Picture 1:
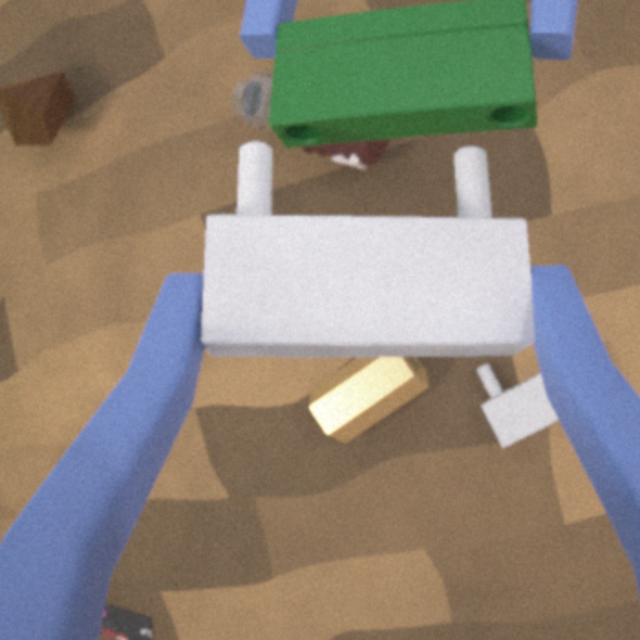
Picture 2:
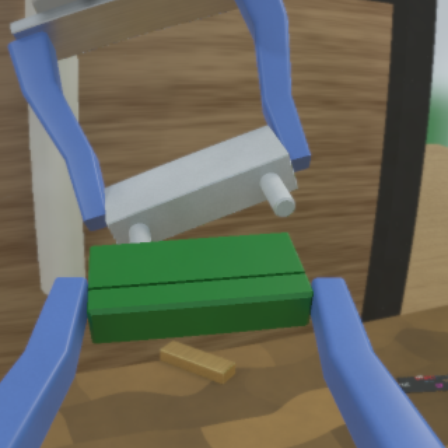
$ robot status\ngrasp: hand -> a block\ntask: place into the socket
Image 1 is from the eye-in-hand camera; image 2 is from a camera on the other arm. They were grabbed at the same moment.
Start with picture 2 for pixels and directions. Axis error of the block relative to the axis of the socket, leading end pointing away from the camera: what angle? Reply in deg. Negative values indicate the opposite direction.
-1

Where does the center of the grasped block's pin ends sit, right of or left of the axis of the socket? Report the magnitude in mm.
7.2 mm right

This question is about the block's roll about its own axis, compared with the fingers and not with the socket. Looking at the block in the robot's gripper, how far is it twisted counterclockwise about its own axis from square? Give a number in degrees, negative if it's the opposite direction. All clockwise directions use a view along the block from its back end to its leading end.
-6

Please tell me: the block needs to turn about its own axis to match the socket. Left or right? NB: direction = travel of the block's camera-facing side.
Right

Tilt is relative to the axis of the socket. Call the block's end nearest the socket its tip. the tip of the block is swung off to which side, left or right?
right

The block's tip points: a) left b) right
b
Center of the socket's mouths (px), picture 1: (402, 125)
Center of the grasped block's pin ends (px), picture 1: (364, 149)
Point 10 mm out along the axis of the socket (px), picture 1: (402, 172)
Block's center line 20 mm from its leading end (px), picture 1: (366, 250)
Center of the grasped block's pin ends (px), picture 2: (214, 235)
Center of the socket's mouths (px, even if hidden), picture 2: (190, 255)
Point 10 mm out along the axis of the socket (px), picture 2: (186, 233)
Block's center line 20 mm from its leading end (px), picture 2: (201, 198)
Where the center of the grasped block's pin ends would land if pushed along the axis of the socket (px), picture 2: (217, 247)
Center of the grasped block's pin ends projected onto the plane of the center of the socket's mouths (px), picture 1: (365, 123)

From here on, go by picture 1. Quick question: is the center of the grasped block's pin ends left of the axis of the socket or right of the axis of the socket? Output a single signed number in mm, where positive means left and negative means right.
7.2

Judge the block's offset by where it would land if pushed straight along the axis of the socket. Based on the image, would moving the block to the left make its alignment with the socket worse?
Yes
